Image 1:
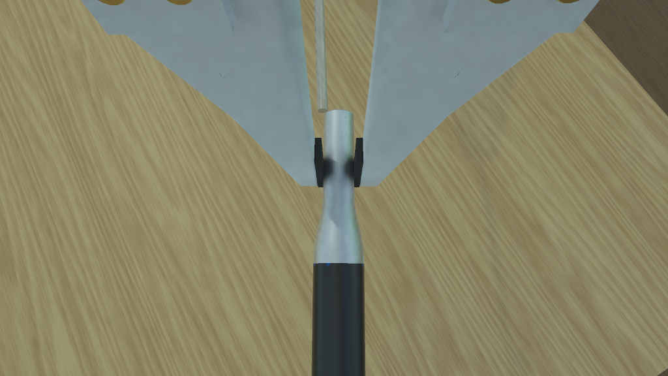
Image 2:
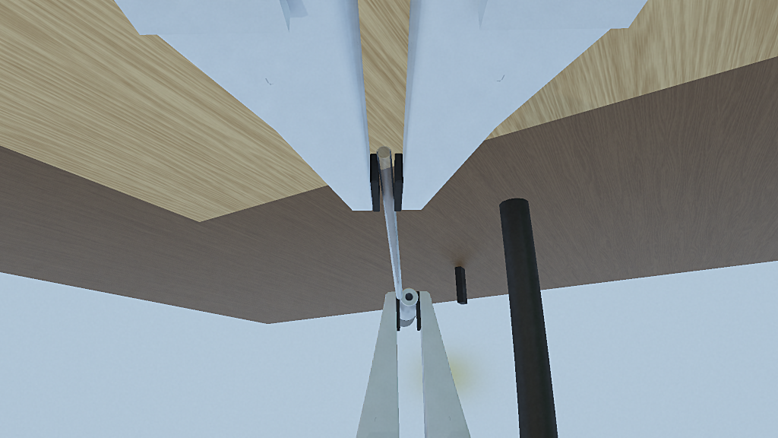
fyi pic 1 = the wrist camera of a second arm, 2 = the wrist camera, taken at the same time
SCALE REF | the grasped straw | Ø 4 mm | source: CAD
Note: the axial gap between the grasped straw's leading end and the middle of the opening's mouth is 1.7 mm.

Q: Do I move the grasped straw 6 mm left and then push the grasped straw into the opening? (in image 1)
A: Not yet. That move goes the wrong way. Swing the grasped straw's tail end 2° right and 4° toward the camera, pivoting on its tip. Shift the grasped straw 6 mm right. Then slide it straight in.
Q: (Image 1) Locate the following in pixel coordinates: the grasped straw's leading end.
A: [322, 110]
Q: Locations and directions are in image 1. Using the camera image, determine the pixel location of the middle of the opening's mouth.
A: [338, 114]
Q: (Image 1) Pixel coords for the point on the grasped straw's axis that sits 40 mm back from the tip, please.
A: [319, 20]
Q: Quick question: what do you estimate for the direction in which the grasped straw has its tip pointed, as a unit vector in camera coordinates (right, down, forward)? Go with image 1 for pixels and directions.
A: [0.04, 0.96, -0.28]
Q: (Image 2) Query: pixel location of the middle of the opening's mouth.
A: [409, 296]
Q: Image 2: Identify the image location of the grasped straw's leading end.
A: [399, 296]
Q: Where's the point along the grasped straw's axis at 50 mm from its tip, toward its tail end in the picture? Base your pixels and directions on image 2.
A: [396, 273]
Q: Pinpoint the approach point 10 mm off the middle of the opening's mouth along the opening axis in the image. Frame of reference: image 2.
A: [409, 294]
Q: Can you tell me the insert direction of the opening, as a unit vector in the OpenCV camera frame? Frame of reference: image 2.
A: [0.00, 0.32, 0.95]
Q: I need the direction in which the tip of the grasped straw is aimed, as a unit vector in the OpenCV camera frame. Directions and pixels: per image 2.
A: [0.05, 0.39, 0.92]
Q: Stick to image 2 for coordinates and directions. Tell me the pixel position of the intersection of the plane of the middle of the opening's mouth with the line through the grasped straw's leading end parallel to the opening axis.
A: [399, 296]
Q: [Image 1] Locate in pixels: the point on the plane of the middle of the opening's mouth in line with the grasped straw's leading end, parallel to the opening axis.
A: [322, 115]
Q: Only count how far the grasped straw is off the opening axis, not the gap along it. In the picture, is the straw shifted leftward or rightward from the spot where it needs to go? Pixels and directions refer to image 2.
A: It's shifted leftward.
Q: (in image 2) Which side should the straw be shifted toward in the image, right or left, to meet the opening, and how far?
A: Right, 6 mm
